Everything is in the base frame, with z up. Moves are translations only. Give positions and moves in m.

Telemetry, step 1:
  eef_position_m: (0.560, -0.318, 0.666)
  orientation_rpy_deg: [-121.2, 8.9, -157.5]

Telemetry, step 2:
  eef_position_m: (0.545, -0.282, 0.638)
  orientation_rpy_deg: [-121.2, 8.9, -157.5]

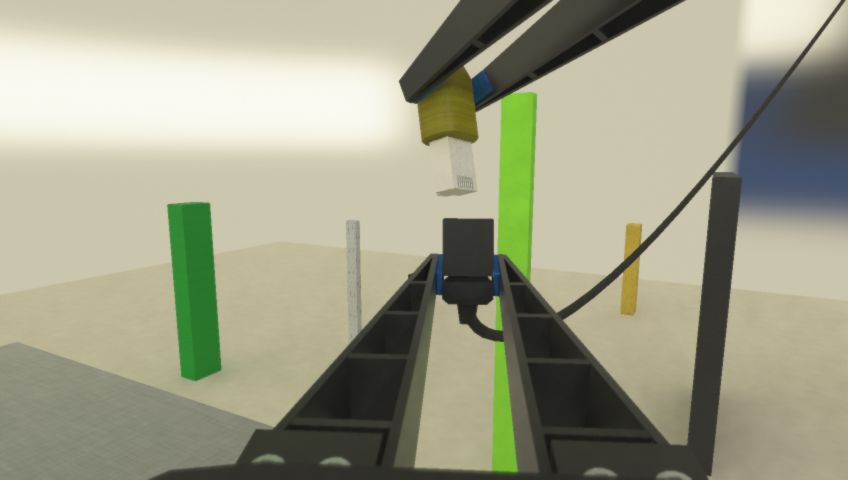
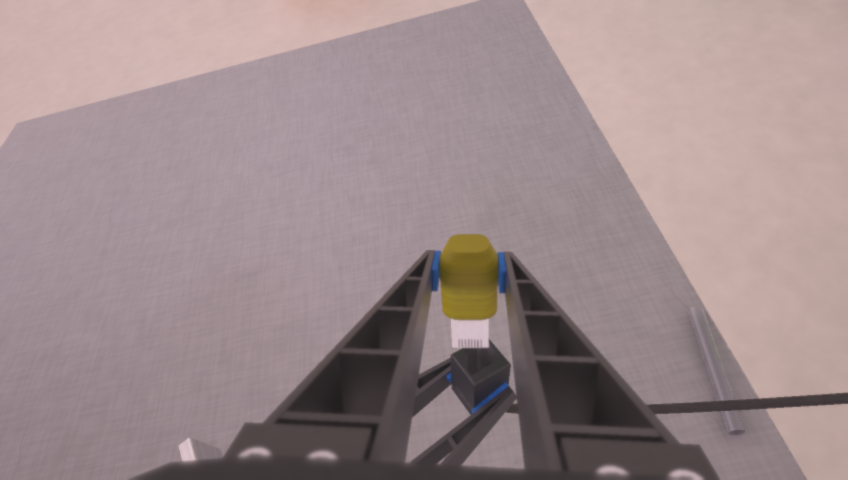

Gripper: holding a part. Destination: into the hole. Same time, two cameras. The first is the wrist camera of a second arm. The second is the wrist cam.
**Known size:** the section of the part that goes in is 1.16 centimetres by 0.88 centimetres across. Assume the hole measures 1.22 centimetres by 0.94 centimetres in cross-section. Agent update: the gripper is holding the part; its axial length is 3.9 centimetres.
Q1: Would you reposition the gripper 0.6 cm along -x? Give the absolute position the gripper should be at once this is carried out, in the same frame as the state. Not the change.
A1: (0.539, -0.282, 0.638)

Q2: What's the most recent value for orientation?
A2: [-121.2, 8.9, -157.5]

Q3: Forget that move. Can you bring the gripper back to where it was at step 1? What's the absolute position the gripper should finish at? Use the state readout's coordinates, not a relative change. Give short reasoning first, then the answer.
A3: Now at (0.545, -0.282, 0.638)
Move by (0.015, -0.036, 0.028)
x: 0.545 + 0.015 = 0.560
y: -0.282 - 0.036 = -0.318
z: 0.638 + 0.028 = 0.666
So: (0.560, -0.318, 0.666)
